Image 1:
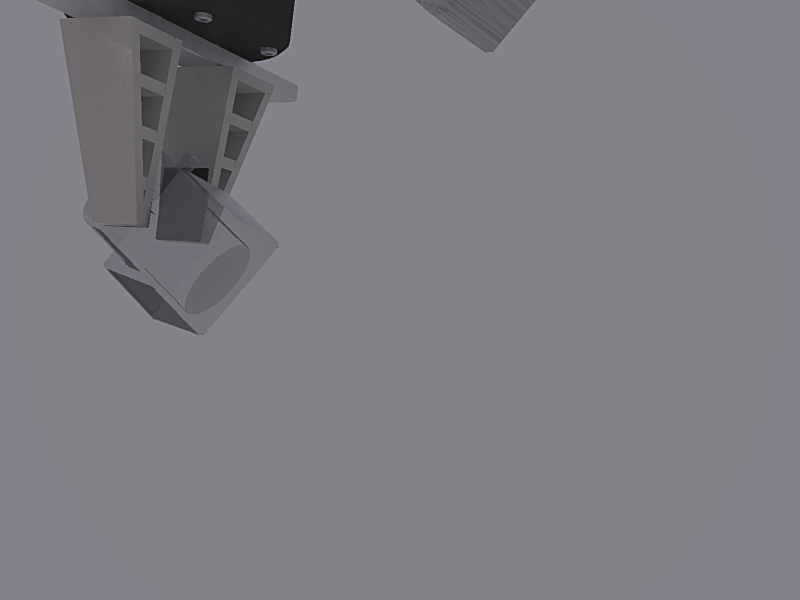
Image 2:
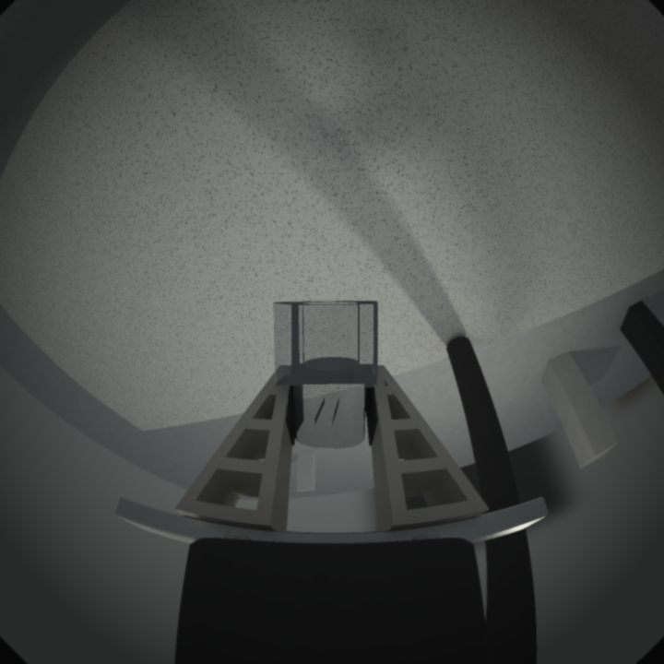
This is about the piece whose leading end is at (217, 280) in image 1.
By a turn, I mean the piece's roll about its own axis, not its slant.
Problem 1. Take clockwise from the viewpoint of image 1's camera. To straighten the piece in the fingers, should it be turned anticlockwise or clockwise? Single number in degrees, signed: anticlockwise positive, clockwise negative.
6
